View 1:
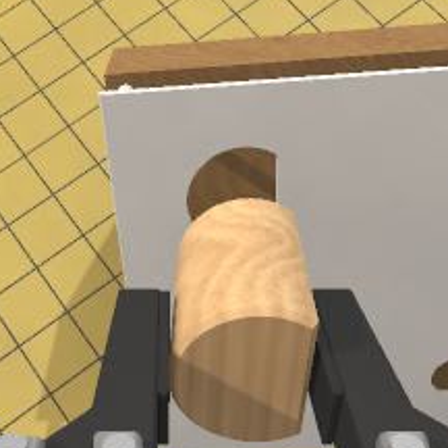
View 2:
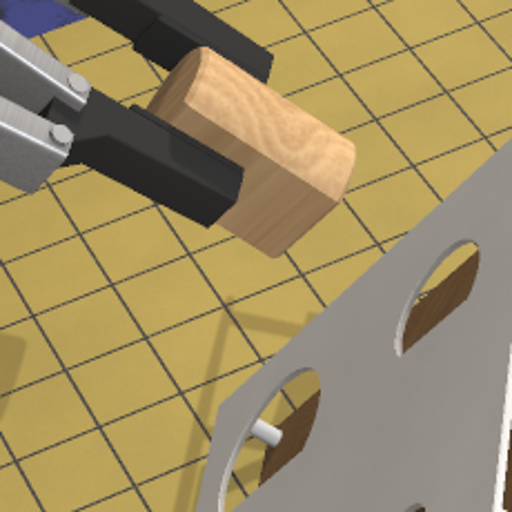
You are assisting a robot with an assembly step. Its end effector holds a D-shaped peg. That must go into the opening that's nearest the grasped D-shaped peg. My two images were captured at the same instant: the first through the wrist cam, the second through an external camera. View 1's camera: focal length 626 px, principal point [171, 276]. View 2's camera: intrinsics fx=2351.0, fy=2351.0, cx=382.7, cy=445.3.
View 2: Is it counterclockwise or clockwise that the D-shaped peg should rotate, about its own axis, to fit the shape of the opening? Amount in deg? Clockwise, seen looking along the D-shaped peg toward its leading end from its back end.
counterclockwise, 4°
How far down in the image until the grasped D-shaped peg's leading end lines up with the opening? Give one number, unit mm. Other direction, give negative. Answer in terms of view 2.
5
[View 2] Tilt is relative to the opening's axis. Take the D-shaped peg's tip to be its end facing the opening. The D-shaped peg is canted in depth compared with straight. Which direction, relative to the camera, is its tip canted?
Toward the camera
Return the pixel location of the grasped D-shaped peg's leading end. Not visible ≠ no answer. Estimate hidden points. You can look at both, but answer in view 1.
[246, 258]
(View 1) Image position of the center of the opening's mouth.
[243, 201]
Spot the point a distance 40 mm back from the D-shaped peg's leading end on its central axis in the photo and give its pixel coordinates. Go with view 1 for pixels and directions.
[257, 375]
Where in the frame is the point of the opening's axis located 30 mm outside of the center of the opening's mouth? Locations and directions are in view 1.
[253, 255]
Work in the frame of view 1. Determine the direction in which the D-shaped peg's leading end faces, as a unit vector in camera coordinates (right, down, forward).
[0.05, -0.55, 0.83]
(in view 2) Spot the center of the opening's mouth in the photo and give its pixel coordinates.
[436, 299]
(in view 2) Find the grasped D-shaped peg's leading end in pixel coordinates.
[317, 205]
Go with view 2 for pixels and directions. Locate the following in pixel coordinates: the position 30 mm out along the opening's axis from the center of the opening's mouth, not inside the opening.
[332, 237]
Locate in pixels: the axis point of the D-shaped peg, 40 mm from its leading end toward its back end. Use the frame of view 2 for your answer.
[171, 111]
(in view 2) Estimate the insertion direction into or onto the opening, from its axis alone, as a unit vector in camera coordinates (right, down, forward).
[0.81, 0.45, 0.38]
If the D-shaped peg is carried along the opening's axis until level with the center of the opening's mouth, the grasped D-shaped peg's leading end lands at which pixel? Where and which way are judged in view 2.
[447, 283]
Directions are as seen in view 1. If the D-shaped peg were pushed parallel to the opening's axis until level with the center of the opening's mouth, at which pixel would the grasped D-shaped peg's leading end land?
[235, 189]
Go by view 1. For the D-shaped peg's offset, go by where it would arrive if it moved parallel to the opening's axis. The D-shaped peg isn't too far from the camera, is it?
No, it isn't.
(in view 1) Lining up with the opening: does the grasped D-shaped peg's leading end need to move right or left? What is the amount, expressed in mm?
right, 2 mm
